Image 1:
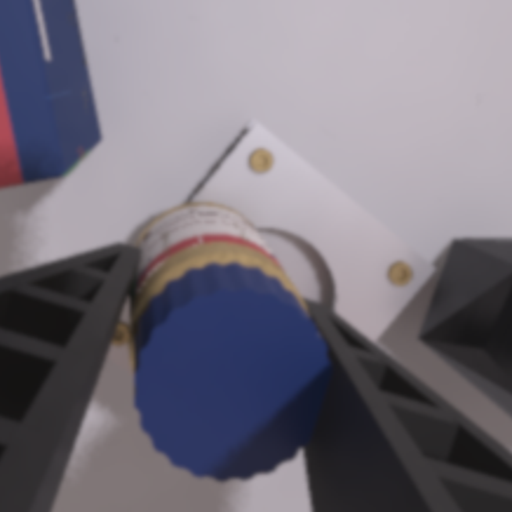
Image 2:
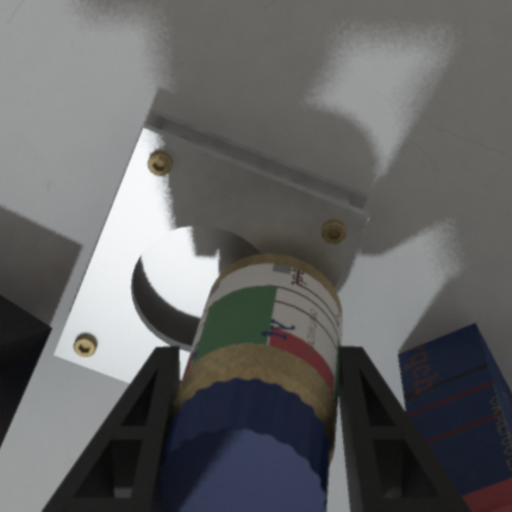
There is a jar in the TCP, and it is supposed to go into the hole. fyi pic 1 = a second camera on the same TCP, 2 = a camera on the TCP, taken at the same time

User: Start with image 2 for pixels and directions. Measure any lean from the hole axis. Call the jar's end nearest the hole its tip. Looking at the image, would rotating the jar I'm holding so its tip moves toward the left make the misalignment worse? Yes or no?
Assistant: No
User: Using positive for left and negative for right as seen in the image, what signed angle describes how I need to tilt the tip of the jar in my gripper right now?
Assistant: 4°
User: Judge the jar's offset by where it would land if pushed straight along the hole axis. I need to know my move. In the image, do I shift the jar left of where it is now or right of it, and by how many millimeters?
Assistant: Left of it, 15.2 mm
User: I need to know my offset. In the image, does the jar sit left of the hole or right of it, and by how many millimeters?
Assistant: Right of it, 15.2 mm
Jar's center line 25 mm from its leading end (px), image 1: (212, 311)
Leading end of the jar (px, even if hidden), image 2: (275, 309)
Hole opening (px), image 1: (263, 300)
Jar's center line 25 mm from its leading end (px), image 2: (260, 386)
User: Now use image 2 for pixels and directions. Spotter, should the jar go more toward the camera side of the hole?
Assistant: Yes
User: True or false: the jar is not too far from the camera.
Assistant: False
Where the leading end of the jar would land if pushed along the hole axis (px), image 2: (275, 306)
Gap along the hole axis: 0.9 mm
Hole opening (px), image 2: (203, 291)
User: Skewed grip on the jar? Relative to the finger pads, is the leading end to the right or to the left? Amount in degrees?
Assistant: Right, 6°
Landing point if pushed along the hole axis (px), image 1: (199, 266)
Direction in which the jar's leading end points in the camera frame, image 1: [-0.10, -0.09, 0.99]
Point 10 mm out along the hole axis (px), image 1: (269, 317)
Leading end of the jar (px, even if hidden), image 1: (199, 267)
